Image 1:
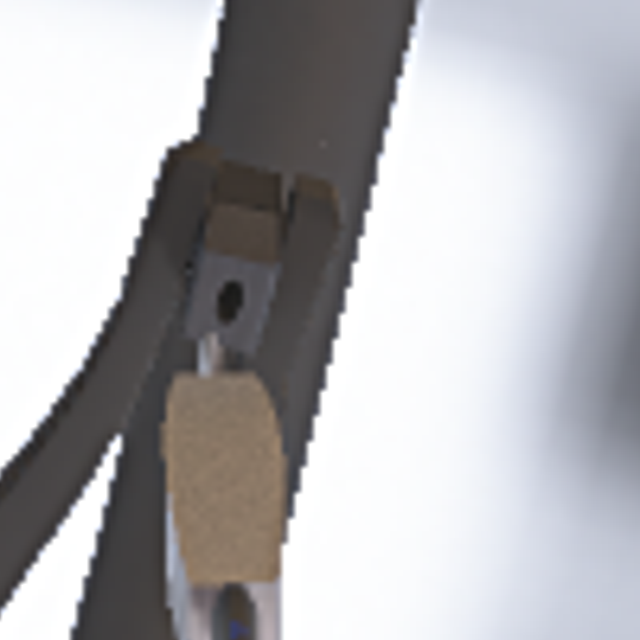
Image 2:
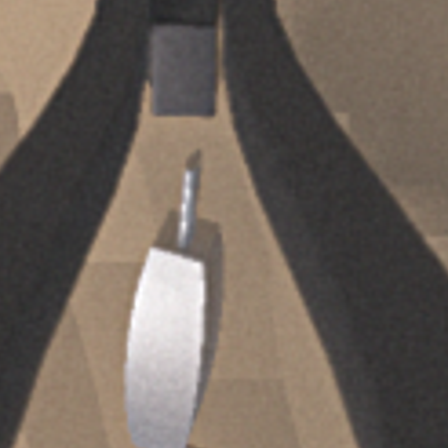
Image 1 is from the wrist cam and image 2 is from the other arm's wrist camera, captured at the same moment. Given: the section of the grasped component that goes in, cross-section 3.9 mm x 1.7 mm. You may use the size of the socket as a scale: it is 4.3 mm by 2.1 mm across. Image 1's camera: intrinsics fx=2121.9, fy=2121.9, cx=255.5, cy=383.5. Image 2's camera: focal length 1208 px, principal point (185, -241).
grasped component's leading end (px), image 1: (210, 352)
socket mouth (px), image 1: (229, 302)
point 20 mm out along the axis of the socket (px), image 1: (221, 401)
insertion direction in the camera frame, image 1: [0.02, -0.43, 0.90]
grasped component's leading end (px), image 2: (194, 160)
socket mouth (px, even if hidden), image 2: (185, 91)
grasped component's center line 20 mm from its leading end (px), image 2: (179, 297)
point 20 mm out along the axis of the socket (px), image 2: (185, 233)
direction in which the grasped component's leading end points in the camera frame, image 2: [0.08, -0.93, -0.37]
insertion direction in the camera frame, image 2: [0.00, -0.93, -0.38]
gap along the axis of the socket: 8 mm
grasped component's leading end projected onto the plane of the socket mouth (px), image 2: (194, 101)
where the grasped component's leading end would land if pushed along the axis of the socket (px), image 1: (214, 314)
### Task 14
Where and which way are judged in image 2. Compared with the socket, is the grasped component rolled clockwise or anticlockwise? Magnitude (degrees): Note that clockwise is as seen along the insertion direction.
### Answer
Hard to tell from this view: somewhere between 6° clockwise and 32° anticlockwise. I'd look again from closer, or from another side.
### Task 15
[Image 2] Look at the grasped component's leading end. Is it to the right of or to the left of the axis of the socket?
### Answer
right
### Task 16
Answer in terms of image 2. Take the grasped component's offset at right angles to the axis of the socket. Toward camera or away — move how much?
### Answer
2 mm away from the camera.
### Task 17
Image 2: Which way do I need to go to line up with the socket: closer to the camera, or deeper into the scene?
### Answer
Deeper into the scene.
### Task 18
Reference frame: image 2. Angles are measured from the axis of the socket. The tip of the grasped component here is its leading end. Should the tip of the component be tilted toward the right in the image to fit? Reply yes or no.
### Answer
no
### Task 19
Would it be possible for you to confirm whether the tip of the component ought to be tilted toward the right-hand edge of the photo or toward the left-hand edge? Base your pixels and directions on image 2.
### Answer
It ought to be tilted toward the left-hand edge.
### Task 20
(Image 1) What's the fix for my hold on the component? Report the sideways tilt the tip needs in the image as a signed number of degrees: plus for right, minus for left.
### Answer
5°
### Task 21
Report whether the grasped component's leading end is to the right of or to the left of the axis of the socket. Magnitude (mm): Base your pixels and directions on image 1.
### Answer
1 mm left
